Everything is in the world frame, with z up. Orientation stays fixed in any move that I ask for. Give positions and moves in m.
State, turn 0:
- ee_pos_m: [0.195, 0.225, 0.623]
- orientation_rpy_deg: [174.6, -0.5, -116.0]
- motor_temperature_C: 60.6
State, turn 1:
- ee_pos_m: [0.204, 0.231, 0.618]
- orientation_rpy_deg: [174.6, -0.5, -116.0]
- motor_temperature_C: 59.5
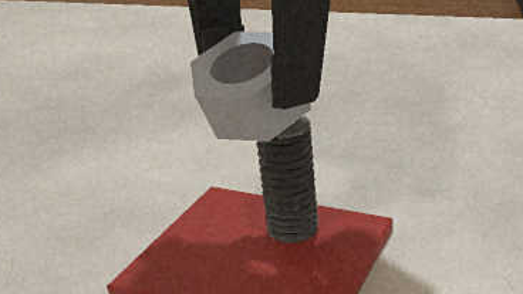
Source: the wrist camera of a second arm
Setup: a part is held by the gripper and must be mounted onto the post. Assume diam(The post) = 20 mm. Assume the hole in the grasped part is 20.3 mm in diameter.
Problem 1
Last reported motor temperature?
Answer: 59.5 C

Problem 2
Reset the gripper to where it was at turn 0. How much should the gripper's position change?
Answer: [-0.009, -0.006, 0.005]

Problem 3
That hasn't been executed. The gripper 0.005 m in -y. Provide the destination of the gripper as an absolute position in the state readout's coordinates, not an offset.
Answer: [0.204, 0.226, 0.618]

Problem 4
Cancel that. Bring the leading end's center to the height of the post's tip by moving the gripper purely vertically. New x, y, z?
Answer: [0.204, 0.231, 0.611]
